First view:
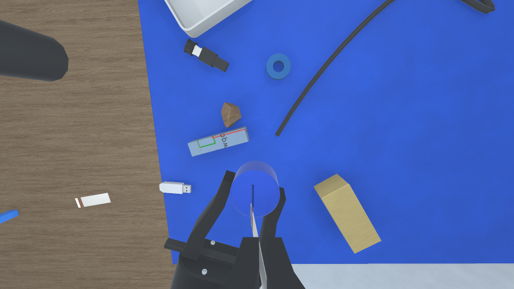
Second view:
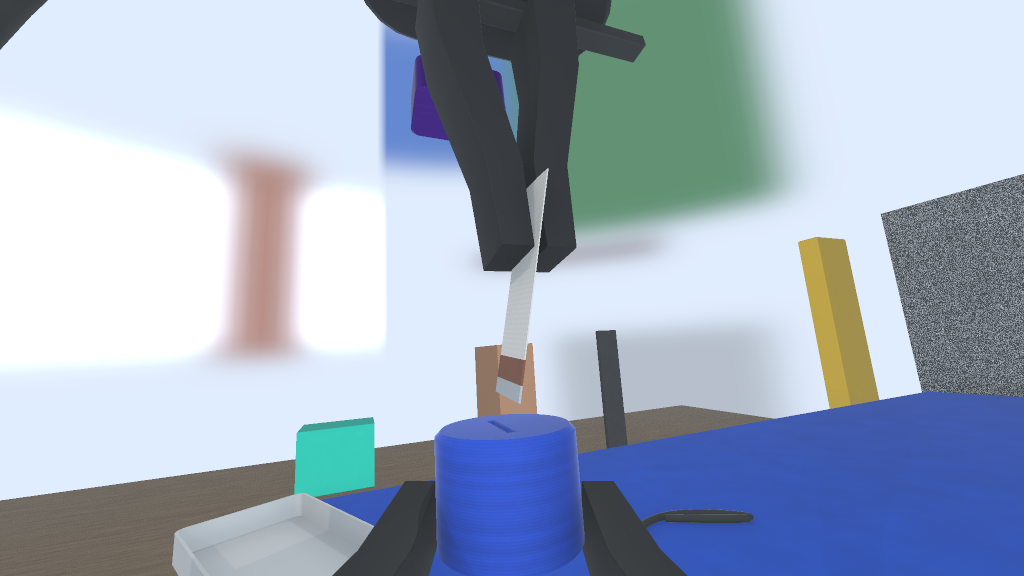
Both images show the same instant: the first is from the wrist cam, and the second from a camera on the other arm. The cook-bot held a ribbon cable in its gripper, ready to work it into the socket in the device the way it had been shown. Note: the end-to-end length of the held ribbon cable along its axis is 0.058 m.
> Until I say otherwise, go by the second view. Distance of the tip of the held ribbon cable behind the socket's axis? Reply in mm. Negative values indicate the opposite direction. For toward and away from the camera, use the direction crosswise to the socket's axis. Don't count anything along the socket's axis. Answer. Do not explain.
-9.2
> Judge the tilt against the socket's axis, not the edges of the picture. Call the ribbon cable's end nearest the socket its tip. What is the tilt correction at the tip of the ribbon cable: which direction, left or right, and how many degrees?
Right, 11°
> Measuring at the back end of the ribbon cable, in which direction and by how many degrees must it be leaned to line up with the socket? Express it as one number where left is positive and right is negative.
+11°
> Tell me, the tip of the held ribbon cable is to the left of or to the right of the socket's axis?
Right
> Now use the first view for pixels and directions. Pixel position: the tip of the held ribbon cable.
(251, 213)
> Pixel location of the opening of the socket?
(252, 196)
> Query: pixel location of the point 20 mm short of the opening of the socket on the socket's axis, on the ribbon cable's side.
(251, 210)
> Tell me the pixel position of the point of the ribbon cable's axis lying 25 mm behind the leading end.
(256, 239)
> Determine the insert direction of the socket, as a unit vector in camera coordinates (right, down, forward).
[0.03, -0.18, 0.98]
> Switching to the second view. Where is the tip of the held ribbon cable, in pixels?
(507, 396)
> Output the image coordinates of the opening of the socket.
(500, 425)
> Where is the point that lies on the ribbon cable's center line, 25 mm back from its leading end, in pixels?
(519, 299)
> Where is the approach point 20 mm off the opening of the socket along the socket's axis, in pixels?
(496, 352)
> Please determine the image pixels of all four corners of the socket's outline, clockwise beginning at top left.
(488, 421), (493, 420), (514, 431), (508, 432)
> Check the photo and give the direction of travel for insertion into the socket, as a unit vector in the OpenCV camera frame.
[0.06, 0.98, -0.17]
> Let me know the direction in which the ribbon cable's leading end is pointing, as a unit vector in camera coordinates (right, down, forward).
[-0.13, 0.98, -0.15]
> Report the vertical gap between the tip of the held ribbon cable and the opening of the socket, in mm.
8.6
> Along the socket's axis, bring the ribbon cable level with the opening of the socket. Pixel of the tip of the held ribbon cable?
(509, 432)
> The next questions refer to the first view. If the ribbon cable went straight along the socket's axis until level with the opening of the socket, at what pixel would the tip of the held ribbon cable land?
(251, 207)
